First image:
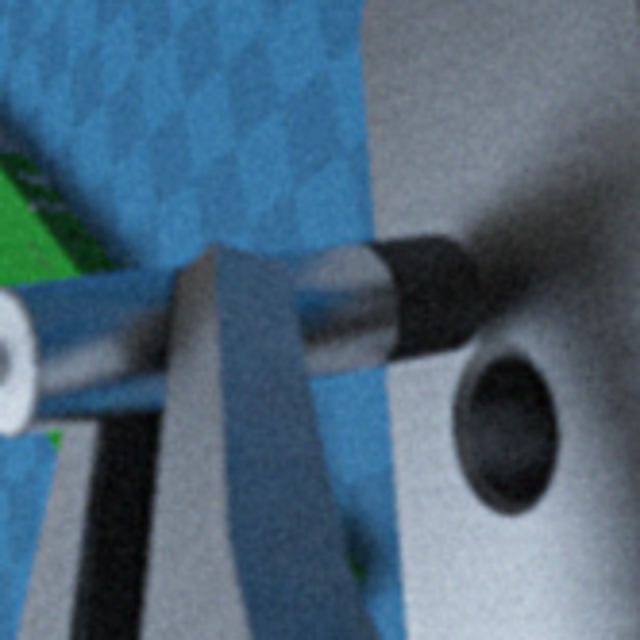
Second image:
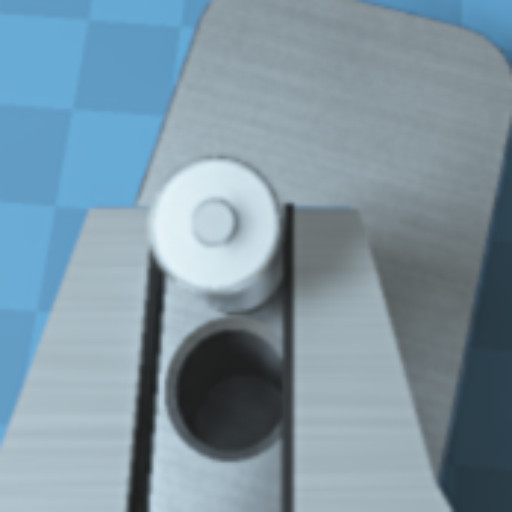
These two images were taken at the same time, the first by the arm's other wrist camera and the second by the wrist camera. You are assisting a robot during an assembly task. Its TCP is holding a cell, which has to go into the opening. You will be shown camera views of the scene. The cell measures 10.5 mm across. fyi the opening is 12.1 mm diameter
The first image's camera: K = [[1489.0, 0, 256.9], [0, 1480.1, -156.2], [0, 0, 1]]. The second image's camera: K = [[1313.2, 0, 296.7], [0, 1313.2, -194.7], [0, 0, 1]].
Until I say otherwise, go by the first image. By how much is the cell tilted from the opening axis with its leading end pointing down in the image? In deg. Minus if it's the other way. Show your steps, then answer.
Leading end at (444, 291)
30 mm back along its center line: (163, 336)
If it were straight, that would be at (148, 278)
The difference has a component of 58.0 px down in the image
At about 13.2 px/mm, that's 58.0 / 13.2 = 4.4 mm
Its back end leans asin(4.4 / 30) = 8° that way, so its leading end points up in the image
Final answer: -8

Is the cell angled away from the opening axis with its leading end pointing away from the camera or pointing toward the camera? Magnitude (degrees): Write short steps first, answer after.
If it were straight, the cell would be seen about 52° from end-on
It's seen about 47° from end-on
Its back end leans 52 - 47 = 5° toward the camera, so its leading end points away from the camera
Final answer: 5° away

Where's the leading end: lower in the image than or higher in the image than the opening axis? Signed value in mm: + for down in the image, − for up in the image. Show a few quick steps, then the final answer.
Leading end at (444, 291), opening at (503, 427)
Gap along the axis ≈ 2.7 mm
Pushed straight in, it lands at (468, 292)
Its miss has a component of 134.5 px up in the image
Scale that way ≈ 11.92 px/mm
Offset = 134.5 / 11.92 = 11.3 mm
Final answer: -11.3

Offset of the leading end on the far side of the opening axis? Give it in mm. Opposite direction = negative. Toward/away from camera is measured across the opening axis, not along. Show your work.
Leading end at (444, 291), opening at (503, 427)
Gap along the axis ≈ 2.7 mm
Pushed straight in, it lands at (468, 292)
Its miss has a component of 30.8 px away from the camera
Scale that way ≈ 7.34 px/mm
Offset = 30.8 / 7.34 = 4.2 mm
Final answer: 4.2
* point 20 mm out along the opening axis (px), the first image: (309, 430)
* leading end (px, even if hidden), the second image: (238, 264)
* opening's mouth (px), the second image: (231, 387)
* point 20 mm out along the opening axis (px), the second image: (220, 352)
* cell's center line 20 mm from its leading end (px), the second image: (229, 248)
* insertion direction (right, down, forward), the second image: [0.01, 0.54, 0.84]
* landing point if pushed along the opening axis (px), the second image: (239, 269)

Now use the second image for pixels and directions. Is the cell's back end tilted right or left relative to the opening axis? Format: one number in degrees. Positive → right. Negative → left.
1
